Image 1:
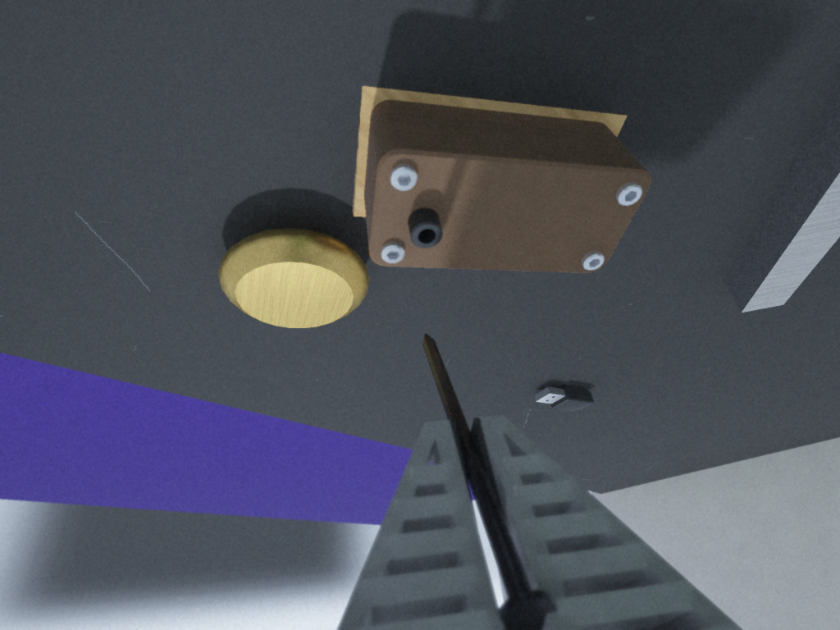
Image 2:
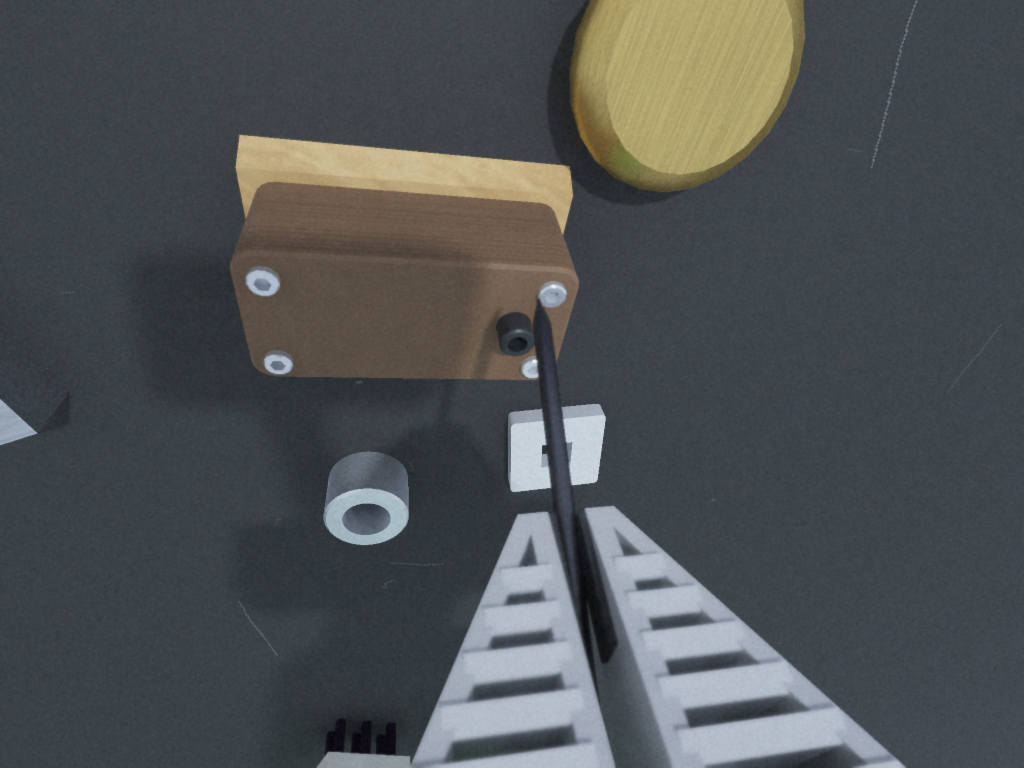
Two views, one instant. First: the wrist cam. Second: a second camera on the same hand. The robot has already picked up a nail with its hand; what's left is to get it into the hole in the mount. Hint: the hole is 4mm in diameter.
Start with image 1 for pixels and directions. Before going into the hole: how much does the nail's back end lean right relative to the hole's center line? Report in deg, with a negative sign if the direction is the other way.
5
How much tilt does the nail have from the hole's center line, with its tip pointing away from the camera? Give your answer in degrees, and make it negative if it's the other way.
20
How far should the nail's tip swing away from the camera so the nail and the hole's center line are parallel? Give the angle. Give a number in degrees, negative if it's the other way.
-20
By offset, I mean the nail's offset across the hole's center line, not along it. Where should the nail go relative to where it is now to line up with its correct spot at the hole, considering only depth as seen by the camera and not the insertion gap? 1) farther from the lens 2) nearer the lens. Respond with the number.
2
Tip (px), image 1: [425, 334]
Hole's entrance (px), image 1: [426, 236]
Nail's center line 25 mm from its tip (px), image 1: [448, 397]
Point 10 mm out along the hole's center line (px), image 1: [433, 266]
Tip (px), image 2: [538, 299]
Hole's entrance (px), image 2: [517, 344]
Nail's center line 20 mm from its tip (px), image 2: [553, 417]
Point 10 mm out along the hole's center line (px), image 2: [525, 381]
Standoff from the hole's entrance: 11.1 mm
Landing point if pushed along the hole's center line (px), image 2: [528, 259]
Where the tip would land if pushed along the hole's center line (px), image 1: [419, 300]
